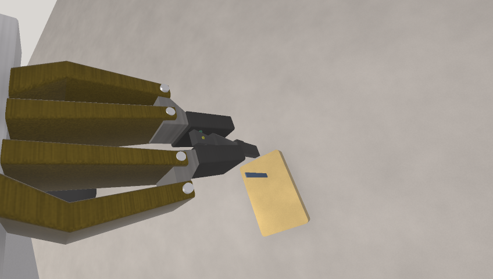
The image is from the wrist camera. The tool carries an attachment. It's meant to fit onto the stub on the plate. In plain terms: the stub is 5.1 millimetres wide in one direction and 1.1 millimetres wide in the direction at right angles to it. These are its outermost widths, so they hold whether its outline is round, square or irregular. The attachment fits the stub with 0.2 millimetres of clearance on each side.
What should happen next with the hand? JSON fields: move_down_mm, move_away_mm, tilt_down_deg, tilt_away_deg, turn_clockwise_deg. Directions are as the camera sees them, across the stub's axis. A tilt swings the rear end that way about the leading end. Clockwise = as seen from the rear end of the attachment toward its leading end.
{"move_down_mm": 21.8, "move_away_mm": 16.0, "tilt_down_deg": -1, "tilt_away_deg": 0, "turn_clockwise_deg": 0}
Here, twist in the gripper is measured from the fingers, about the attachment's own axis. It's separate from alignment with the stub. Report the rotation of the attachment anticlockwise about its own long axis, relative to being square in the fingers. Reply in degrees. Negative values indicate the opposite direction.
0
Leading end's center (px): x=255, y=152
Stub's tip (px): x=245, y=174
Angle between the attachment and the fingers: 19°
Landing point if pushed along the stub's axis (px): x=263, y=154
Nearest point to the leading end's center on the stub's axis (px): x=236, y=174
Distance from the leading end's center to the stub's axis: 27 mm
